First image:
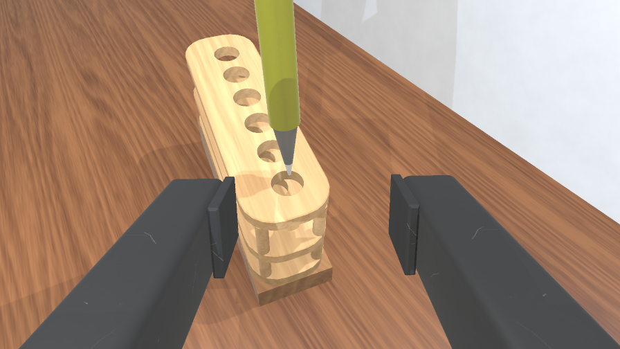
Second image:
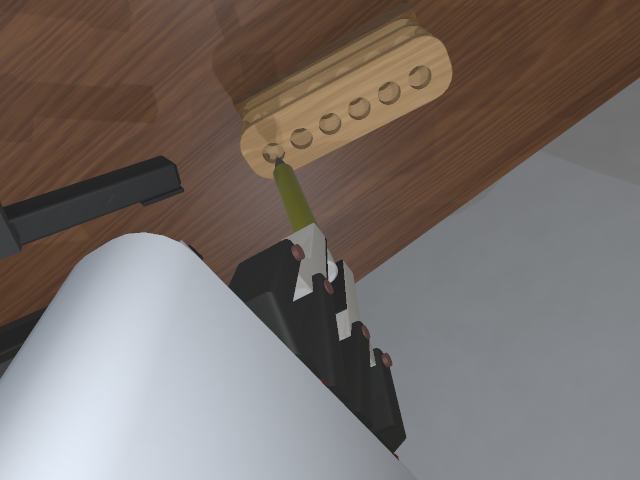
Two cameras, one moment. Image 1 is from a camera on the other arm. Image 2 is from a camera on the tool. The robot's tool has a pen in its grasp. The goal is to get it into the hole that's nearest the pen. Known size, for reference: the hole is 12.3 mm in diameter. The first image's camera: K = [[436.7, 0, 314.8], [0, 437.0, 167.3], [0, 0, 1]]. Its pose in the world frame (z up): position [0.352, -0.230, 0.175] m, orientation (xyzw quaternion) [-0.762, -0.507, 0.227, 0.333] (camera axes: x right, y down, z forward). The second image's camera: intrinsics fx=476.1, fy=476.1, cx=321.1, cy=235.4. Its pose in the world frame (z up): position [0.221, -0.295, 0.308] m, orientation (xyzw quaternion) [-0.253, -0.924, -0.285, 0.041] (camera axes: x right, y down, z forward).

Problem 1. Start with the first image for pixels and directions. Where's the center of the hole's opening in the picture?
(287, 182)
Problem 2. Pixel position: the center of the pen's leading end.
(289, 174)
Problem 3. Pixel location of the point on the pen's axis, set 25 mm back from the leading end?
(284, 120)
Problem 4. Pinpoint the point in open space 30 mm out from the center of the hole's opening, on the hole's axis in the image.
(286, 124)
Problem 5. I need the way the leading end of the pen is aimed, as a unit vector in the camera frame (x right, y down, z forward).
[0.03, 0.74, 0.68]
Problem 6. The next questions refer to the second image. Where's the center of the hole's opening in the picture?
(273, 153)
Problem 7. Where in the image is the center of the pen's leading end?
(276, 156)
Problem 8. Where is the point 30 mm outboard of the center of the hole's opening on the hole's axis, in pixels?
(275, 178)
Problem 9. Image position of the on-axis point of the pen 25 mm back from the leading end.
(283, 173)
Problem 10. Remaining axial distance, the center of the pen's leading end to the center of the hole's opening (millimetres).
3.1 mm
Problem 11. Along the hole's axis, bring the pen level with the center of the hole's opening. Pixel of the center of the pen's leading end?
(276, 154)
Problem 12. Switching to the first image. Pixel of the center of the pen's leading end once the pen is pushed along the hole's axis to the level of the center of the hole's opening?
(289, 179)
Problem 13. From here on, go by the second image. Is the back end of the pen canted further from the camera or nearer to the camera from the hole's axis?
Nearer
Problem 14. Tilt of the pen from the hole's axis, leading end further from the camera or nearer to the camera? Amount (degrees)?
4 deg further
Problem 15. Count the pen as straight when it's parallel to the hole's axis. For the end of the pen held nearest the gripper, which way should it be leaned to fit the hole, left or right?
left
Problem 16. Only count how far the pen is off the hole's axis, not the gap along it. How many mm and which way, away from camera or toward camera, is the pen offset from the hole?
0.6 mm away from the camera.
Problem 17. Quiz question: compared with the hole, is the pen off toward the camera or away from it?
Away from it
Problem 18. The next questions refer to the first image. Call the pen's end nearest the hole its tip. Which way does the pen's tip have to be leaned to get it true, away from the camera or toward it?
Away
